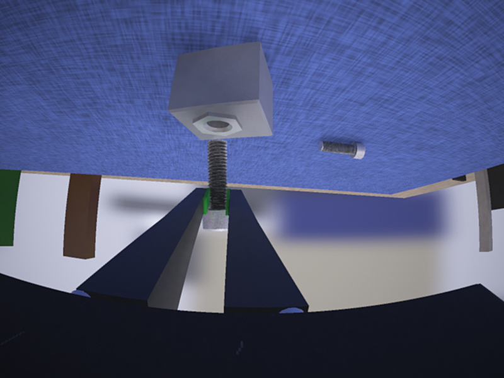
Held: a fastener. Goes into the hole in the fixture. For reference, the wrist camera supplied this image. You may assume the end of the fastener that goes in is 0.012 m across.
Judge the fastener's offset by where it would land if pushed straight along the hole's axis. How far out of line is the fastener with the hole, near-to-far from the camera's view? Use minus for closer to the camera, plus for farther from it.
+5 mm
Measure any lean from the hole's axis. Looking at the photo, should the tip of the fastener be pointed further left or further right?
It should be pointed further right.
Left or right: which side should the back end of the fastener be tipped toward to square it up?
Left
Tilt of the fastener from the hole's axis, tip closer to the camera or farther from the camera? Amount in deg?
Closer, 5.0 degrees
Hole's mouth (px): [217, 126]
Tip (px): [217, 141]
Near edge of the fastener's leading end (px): [217, 138]
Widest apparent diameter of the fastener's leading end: 19 px
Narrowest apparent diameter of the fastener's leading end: 5 px
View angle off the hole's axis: 66.3 degrees
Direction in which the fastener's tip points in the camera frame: [-0.03, -1.00, 0.08]
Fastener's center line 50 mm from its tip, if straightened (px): [212, 226]
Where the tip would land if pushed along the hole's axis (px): [218, 129]
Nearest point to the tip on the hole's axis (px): [216, 138]
